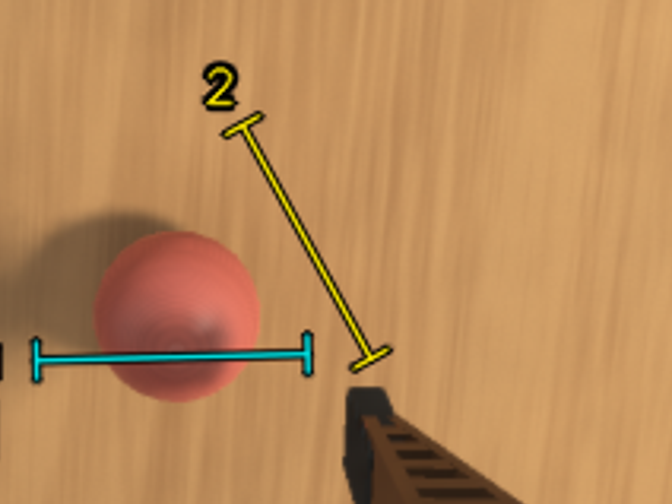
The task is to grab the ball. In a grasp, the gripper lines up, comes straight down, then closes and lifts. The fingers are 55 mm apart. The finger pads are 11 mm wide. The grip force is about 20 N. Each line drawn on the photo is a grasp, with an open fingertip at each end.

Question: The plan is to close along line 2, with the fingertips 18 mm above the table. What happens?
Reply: The fingers miss it, and close on air.
